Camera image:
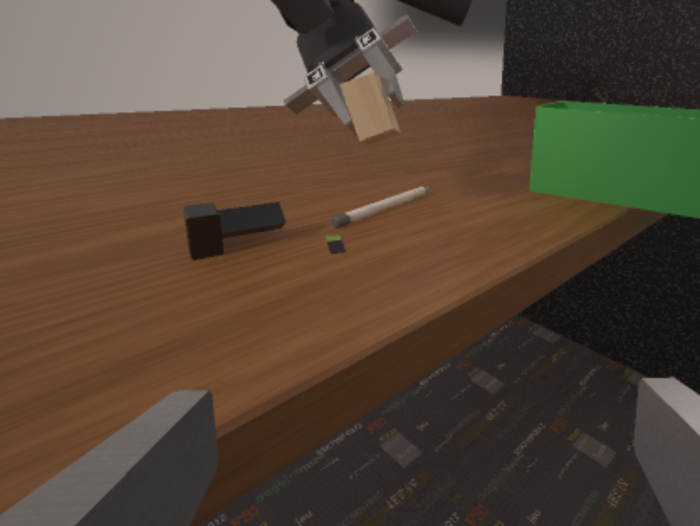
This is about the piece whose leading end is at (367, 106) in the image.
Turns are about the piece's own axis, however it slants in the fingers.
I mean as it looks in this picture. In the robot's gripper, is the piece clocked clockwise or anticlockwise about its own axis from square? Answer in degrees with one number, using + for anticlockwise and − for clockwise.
-14
